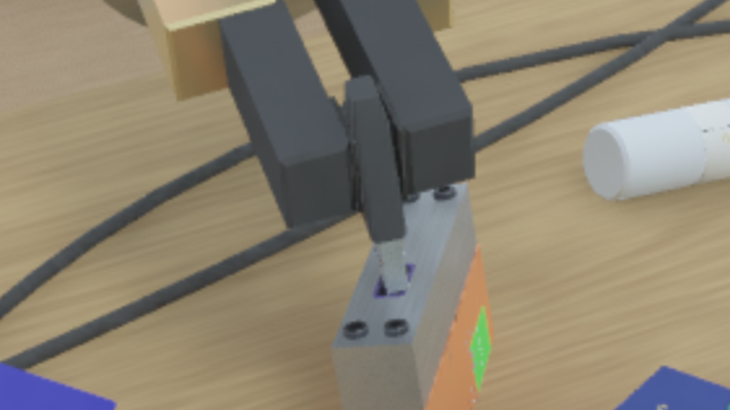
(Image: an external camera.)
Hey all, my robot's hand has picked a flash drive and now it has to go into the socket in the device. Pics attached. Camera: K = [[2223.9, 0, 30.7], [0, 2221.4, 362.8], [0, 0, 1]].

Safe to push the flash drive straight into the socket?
Not yet. Tilt the flash drive's tail end 3 deg away from the camera, pivoting on its tip. Twist it 19 deg clockwise, as seen from its tail end. Then slide it straight in.

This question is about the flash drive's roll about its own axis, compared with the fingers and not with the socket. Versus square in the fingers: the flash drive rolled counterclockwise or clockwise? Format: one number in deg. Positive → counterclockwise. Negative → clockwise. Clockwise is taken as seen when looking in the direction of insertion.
-7
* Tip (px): (393, 278)
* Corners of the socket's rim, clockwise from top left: (387, 267), (410, 265), (400, 294), (376, 296)
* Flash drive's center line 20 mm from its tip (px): (378, 190)
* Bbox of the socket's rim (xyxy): [376, 265, 410, 296]
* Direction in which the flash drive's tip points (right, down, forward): [0.23, 0.84, 0.48]

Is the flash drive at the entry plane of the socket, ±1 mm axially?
Yes
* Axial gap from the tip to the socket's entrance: 0.4 mm
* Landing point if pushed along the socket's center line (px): (394, 280)
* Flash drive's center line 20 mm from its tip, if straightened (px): (377, 188)
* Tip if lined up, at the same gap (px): (393, 278)
